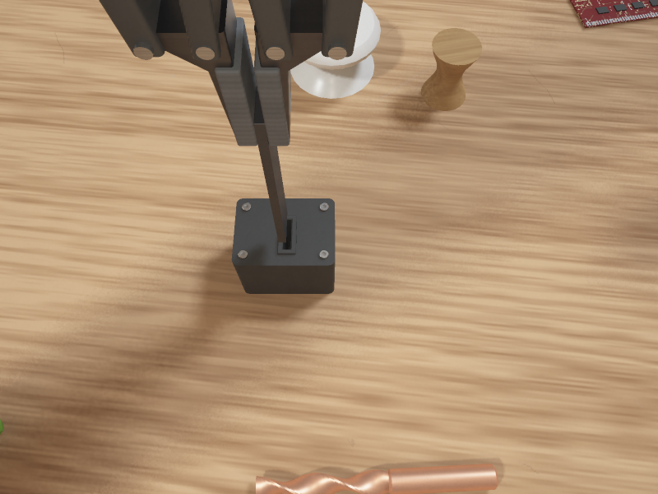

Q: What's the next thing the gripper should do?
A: Move the grasped slat 1.4 mm right and 5.2 mm farther from the camera. Then slide it straight in.
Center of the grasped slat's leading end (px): (283, 227)
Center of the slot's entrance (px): (287, 233)
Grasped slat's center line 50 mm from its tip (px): (272, 166)
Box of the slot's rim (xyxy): [282, 219, 291, 248]
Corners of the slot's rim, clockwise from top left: (283, 219), (291, 219), (290, 248), (282, 248)
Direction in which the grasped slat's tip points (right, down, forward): [0.00, 0.42, 0.91]
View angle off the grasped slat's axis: 28°
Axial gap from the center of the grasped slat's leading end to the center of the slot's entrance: 17.9 mm
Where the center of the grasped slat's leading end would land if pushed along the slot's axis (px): (286, 243)
